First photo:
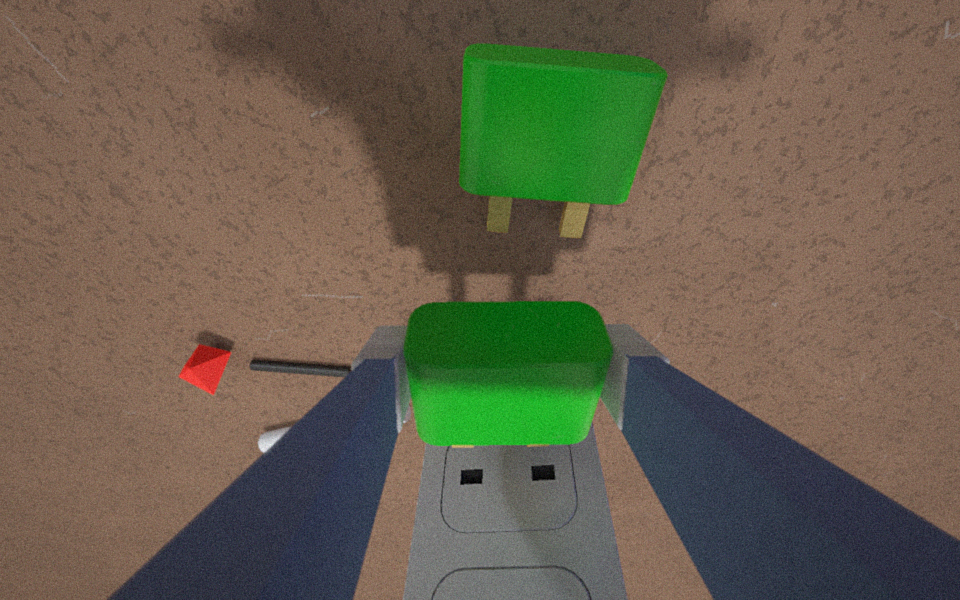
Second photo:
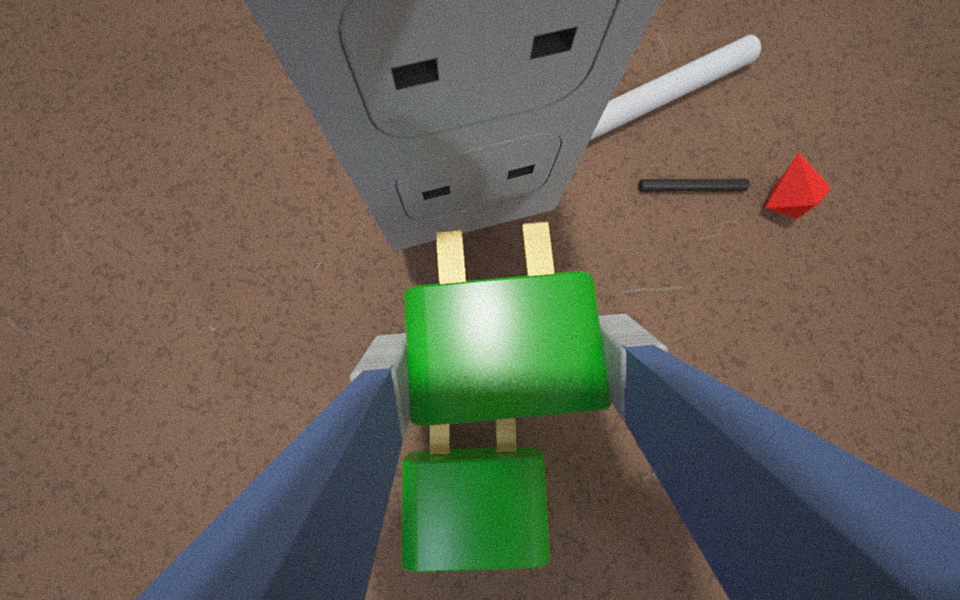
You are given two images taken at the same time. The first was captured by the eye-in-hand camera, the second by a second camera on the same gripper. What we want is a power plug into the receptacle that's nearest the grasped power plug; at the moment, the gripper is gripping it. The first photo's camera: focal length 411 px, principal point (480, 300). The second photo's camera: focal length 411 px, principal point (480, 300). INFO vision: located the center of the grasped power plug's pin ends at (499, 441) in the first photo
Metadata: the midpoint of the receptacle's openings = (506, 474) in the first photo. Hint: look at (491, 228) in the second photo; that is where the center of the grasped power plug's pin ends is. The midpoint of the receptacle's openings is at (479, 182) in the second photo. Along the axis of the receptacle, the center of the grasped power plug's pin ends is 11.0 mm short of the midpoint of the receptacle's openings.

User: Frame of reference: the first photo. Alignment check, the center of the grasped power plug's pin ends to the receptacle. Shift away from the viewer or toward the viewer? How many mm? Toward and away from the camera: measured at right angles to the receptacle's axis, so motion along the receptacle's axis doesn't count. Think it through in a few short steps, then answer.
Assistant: The first photo: tip at (499, 441), receptacle at (506, 474)
The second photo: tip at (491, 228), receptacle at (479, 182)
Let g be the gap along the axis, d the offset away from the first photo's camera, and s the offset to the right in the first photo
s ≈ 0.7 mm
In the first photo it looks 9.2 mm out along the axis: 0.46 g + 0.89 d - 0.01 s = 9.2
In the second photo it looks 11.9 mm out along the axis: 0.9 g + 0.43 d + 0.04 s = 11.9
Solving: g = 11.0 mm, d = 4.7 mm
So: Toward, 4.7 mm
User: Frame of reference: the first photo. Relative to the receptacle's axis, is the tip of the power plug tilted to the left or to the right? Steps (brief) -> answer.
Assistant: Tip at (499, 441)
30 mm back along its center line: (504, 377)
If it were straight, that would be at (481, 378)
The difference has a component of 21.8 px to the right
At about 3.99 px/mm, that's 21.8 / 3.99 = 5.5 mm
Its back end leans asin(5.5 / 30) = 11° that way, so its tip points to the left
So: Left
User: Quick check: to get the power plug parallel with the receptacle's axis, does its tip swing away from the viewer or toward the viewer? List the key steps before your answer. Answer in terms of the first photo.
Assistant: Tip at (499, 441)
30 mm back along its center line: (504, 377)
If it were straight, that would be at (481, 378)
The difference has a component of 4.1 px toward the viewer
At about 3.12 px/mm, that's 4.1 / 3.12 = 1.3 mm
Its back end leans asin(1.3 / 30) = 2° that way, so its tip points away from the viewer
So: Toward
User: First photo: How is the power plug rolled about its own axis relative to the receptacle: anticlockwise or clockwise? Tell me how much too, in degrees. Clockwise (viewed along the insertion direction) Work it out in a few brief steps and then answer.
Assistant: Across its tip, its midline runs from (452, 442) to (547, 441)
Matched to the receptacle, that would run from (452, 440) to (547, 443)
So it's rolled about 3° anticlockwise
So: Anticlockwise, 3°
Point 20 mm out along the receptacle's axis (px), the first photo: (496, 439)
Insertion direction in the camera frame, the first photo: [0.18, 0.75, 0.63]
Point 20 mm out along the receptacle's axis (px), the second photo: (501, 256)
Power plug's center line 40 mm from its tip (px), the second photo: (507, 386)
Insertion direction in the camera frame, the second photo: [-0.27, -0.95, 0.17]
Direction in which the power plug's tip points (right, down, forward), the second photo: [-0.09, -0.98, 0.18]
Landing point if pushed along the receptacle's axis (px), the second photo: (480, 190)
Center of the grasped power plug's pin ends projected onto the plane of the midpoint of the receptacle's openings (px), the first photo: (505, 460)
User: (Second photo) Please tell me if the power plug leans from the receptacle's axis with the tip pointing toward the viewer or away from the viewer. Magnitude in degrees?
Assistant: Away, 1°
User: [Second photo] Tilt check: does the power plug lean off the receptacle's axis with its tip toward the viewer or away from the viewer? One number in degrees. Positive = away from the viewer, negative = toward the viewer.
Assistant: +1
